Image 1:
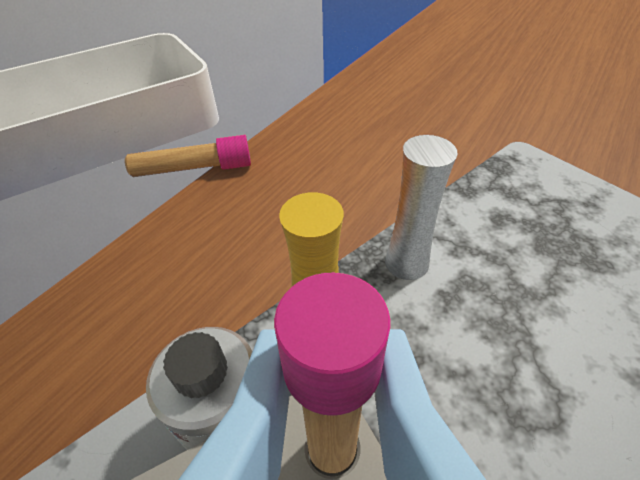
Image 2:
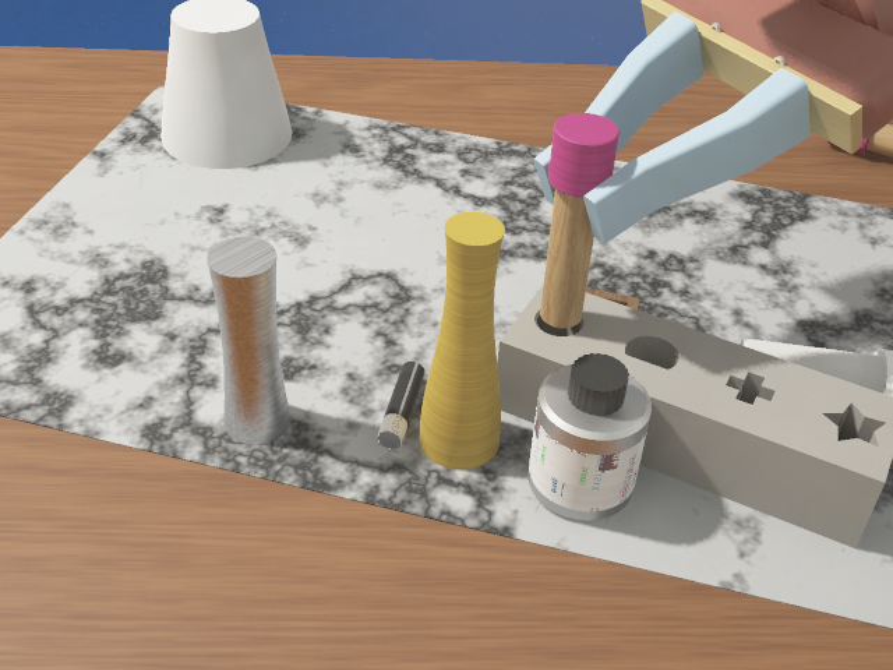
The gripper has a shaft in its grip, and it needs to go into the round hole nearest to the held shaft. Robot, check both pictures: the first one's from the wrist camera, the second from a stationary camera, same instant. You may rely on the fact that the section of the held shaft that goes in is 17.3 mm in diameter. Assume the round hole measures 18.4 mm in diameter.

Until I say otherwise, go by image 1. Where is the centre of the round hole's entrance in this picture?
(332, 447)
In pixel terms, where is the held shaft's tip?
(332, 448)
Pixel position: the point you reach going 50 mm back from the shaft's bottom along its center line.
(332, 393)
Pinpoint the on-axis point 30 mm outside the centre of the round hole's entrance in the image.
(332, 419)
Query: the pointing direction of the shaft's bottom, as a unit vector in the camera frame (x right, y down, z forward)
[0.00, 0.67, 0.74]
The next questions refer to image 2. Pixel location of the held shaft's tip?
(560, 318)
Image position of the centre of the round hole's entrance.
(559, 320)
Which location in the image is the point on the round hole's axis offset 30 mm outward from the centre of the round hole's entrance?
(567, 262)
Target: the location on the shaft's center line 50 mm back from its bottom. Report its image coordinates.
(574, 218)
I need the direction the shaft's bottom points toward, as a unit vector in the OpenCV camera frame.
[-0.04, 0.77, 0.64]
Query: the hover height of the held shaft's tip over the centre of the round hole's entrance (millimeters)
1 mm
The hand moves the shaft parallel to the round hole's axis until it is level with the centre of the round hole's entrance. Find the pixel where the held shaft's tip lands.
(560, 320)
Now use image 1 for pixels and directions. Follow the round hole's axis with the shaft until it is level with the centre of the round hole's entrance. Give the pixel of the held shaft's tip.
(332, 448)
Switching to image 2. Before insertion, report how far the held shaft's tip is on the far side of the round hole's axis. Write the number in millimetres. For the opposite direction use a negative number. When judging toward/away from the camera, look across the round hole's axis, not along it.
0
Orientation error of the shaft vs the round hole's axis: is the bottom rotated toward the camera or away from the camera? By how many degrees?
0°
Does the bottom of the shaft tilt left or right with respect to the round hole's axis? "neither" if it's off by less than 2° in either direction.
neither
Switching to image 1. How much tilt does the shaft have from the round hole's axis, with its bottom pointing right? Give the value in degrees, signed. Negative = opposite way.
0
